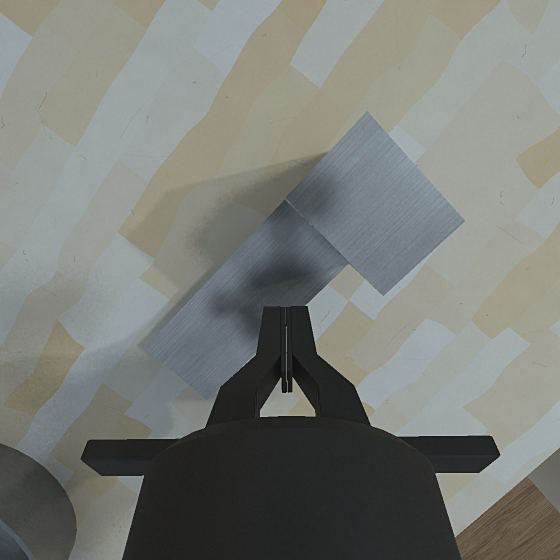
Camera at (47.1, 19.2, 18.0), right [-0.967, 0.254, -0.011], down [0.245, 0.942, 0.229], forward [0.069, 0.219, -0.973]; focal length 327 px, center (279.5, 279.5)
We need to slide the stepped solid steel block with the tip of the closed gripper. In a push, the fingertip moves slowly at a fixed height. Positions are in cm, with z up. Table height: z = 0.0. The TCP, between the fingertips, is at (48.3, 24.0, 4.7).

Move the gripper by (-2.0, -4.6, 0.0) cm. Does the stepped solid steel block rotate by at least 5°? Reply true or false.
false
